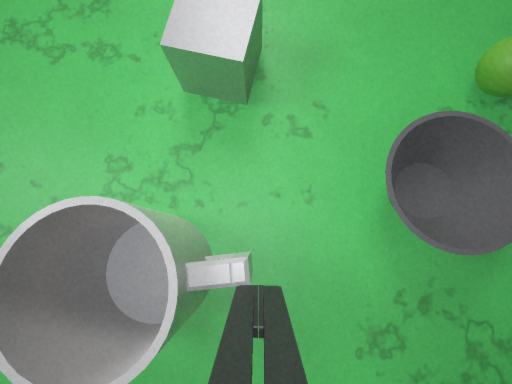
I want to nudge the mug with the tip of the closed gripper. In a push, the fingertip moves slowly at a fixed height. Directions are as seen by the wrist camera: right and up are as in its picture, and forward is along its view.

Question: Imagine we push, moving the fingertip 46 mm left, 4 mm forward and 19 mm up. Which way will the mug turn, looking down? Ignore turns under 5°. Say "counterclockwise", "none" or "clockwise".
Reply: counterclockwise

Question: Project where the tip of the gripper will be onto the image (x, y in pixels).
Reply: (152, 243)

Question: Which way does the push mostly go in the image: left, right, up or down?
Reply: left
